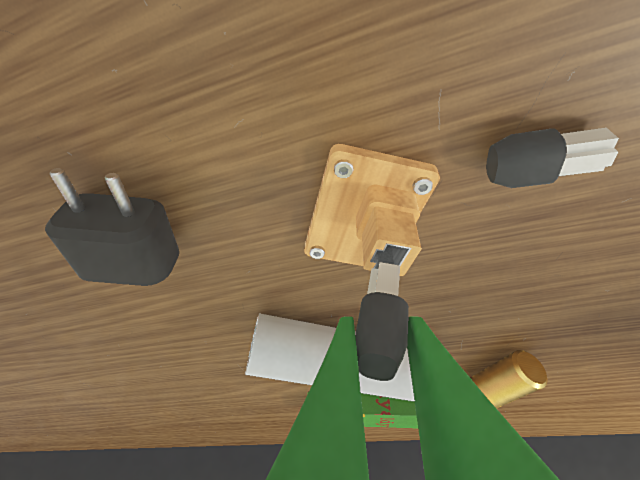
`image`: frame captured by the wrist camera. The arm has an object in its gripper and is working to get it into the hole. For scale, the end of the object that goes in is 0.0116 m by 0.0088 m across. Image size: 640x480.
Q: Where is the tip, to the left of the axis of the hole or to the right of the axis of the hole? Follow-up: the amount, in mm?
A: left, 2.0 mm

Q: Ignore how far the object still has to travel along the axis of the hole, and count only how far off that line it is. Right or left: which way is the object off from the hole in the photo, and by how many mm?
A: Left, 2.0 mm

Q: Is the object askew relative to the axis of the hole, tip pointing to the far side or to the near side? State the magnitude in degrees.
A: far side, 9 deg

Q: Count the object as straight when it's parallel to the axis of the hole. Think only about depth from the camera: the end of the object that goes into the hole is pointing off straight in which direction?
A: Away from the camera

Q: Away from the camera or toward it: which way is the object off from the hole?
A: away

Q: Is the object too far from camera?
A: Yes

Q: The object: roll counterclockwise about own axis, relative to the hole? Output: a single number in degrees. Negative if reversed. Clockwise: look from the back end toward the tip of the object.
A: 12

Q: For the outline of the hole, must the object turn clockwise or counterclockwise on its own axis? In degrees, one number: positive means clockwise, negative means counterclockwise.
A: 12

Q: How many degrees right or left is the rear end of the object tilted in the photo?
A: 9° left.

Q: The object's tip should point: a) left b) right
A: a

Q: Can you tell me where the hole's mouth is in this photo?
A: (391, 258)

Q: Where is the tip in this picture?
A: (387, 276)

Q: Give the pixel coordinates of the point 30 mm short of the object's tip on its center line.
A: (378, 355)

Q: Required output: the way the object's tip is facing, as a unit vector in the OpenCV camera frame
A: [0.23, -0.61, 0.76]

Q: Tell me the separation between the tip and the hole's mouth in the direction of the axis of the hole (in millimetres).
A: 3.6 mm

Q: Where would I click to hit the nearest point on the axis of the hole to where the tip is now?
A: (392, 267)

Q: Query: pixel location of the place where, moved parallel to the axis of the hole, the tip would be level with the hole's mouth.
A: (386, 267)

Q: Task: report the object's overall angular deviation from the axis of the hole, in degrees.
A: 12 deg
